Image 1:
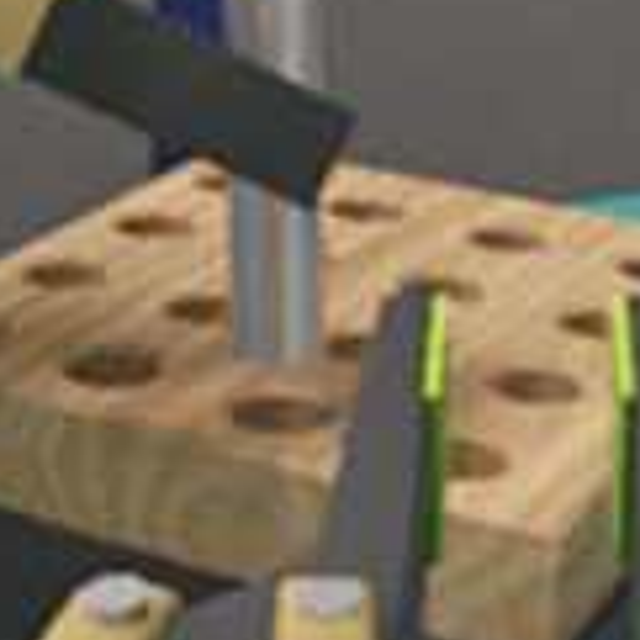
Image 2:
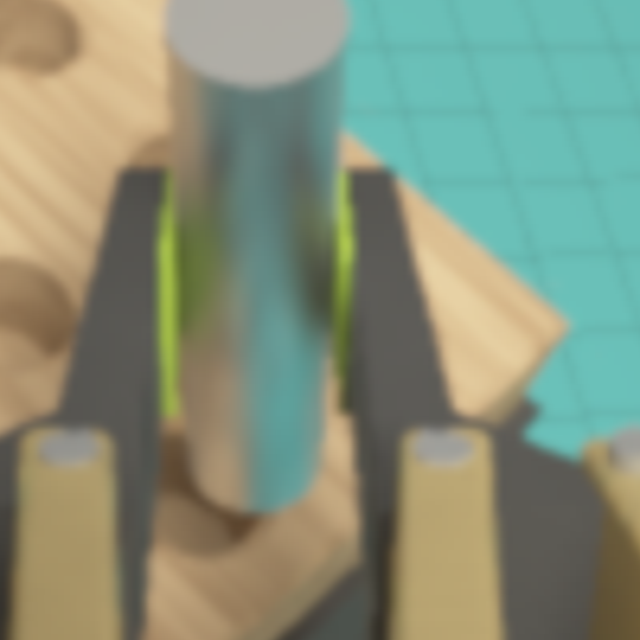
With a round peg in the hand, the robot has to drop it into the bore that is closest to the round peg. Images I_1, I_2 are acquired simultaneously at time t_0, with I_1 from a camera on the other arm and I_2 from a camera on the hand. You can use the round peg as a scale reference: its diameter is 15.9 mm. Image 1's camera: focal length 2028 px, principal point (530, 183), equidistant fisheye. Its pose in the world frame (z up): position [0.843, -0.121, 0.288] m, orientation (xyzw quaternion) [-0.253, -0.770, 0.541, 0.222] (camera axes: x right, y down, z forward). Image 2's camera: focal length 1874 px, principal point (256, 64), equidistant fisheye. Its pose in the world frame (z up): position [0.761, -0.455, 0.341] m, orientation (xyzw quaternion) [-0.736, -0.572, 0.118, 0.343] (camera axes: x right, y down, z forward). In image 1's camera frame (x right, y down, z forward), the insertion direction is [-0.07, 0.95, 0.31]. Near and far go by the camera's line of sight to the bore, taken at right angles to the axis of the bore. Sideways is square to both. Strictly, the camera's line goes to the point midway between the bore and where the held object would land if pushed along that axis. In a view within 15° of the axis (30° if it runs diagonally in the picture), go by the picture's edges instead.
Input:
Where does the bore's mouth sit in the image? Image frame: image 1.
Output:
(279, 408)
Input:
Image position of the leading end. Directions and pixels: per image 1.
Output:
(277, 353)
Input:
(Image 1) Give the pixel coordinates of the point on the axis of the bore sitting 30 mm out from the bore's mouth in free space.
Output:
(283, 243)
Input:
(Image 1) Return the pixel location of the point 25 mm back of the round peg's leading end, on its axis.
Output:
(275, 204)
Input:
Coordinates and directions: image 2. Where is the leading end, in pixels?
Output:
(255, 453)
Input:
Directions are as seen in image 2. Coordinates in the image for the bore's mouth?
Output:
(200, 485)
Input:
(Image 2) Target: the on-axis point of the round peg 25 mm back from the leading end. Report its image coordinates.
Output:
(255, 337)
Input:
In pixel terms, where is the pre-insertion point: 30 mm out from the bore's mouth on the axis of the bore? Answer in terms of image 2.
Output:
(254, 359)
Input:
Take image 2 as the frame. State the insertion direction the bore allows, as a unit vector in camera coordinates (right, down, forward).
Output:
[-0.22, 0.64, 0.74]
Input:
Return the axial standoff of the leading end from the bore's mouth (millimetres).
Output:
12.1
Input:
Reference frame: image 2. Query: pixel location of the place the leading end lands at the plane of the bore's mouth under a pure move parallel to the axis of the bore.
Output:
(234, 500)
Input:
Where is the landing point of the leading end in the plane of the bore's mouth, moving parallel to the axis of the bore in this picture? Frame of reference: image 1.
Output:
(276, 419)
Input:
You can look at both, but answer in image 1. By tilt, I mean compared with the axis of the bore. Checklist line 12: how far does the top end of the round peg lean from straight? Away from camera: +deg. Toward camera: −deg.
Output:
12.4°
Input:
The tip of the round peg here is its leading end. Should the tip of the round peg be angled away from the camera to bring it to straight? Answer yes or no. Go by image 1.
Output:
yes
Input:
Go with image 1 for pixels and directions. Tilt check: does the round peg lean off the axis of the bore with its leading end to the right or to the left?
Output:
Right
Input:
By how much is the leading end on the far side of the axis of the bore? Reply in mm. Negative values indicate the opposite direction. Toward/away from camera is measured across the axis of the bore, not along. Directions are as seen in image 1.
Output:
-4.5
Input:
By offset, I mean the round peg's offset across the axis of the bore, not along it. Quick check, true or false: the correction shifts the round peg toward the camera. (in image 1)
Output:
False
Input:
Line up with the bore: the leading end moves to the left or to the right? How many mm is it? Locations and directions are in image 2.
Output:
4.5 mm left
